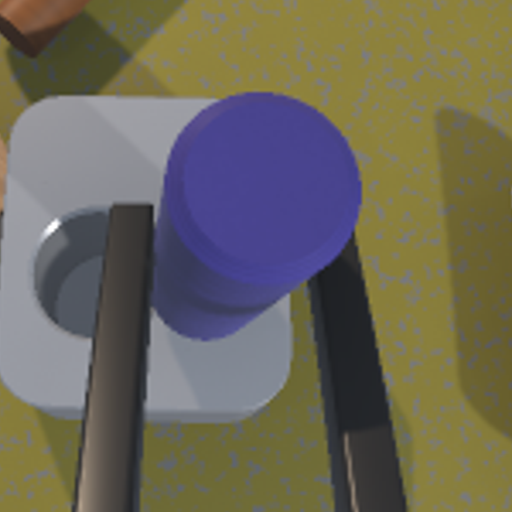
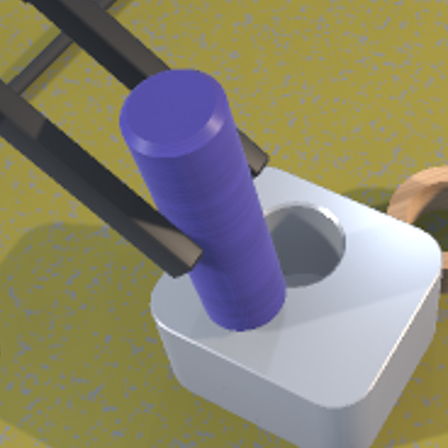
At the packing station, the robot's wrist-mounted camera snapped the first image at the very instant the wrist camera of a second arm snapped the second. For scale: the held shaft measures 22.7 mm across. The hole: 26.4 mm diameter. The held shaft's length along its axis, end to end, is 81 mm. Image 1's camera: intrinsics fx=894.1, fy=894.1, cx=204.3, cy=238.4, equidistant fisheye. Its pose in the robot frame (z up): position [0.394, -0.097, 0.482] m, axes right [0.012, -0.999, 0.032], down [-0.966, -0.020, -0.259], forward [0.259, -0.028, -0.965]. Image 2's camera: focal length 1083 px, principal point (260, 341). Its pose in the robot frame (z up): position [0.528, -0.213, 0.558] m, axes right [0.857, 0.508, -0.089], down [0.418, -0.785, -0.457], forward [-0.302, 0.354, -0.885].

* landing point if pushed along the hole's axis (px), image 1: (204, 287)
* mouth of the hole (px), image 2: (294, 243)
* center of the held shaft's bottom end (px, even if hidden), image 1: (204, 284)
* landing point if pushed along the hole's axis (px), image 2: (246, 300)
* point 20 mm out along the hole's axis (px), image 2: (290, 202)
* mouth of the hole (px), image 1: (96, 273)
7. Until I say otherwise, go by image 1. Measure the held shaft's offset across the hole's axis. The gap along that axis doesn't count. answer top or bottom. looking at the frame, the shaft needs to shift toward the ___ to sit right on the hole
top
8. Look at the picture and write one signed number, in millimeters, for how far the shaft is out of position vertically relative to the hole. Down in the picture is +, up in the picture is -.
+3 mm
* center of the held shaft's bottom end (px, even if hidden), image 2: (245, 297)
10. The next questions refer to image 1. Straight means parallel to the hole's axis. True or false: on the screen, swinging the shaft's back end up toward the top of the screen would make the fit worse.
False
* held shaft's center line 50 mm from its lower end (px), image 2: (204, 192)
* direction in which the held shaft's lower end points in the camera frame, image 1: [-0.09, 0.19, 0.98]
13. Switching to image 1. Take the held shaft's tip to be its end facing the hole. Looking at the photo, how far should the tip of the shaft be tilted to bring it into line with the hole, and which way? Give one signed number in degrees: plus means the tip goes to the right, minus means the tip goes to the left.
3°
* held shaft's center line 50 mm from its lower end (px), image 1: (234, 236)
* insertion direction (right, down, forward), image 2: [0.09, 0.46, 0.89]
